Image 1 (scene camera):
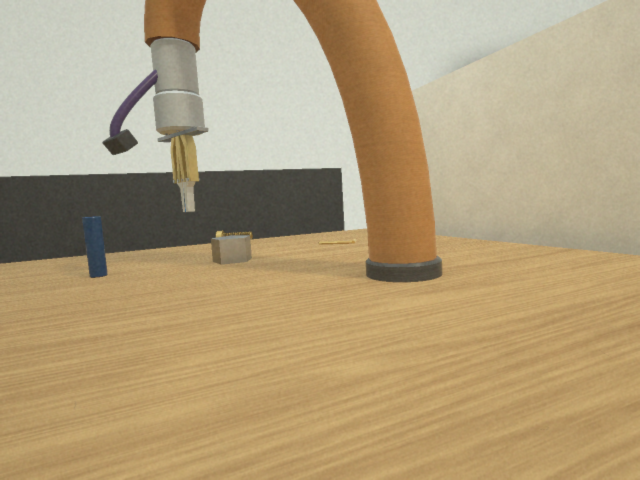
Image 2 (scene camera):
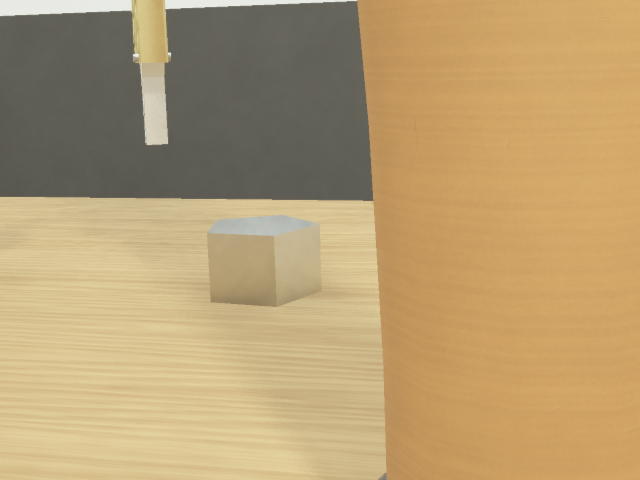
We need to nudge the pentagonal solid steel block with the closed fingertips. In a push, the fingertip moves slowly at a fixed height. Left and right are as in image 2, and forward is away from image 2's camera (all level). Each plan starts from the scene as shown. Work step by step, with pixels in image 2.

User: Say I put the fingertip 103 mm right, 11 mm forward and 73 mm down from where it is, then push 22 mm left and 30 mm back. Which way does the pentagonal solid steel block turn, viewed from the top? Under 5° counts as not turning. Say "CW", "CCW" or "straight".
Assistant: Center of mass: (261, 258)
Path: (333, 255) to (296, 267)
Looking along the push, its line passes 18 mm left of the center of mass.
Pushing on the left turns it clockwise.
Answer: CW

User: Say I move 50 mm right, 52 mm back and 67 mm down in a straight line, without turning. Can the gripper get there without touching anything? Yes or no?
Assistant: Path of the gripper's tip: (156, 143) to (237, 271)
Height above the table: 88 mm to 21 mm
After 71 mm, a finger hits the pentagonal solid steel block at (225, 233).
Answer: No

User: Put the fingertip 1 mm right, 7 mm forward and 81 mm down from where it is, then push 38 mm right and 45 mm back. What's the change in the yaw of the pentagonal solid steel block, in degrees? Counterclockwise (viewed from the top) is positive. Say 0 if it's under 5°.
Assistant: Center of mass: (261, 258)
Path: (168, 273) to (222, 290)
Looking along the push, its line passes 29 mm right of the center of mass.
Pushing on the right turns it counterclockwise.
Answer: 23

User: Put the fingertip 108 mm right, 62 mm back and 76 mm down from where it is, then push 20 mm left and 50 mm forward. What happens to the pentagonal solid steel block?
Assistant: Center of mass: (261, 258)
Path: (344, 289) to (308, 269)
Looking along the push, its line passes 28 mm right of the center of mass.
Pushing on the right turns it counterclockwise.
Answer: It slides, and turns counterclockwise by about 30° (seen from above).

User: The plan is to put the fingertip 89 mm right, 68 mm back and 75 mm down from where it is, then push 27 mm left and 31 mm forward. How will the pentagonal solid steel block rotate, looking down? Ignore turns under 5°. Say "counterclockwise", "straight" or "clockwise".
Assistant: Center of mass: (261, 258)
Path: (309, 291) to (262, 278)
Looking along the push, its line passes 11 mm left of the center of mass.
Pushing on the left turns it clockwise.
Answer: clockwise

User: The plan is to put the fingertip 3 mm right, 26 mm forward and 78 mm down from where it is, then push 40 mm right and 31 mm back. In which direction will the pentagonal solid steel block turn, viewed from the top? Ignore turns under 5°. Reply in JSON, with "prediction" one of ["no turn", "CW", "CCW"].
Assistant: Center of mass: (261, 258)
Path: (177, 262) to (235, 272)
The line of the push goes through the center of mass.
That leaves almost no lever to turn it.
Answer: {"prediction": "no turn"}
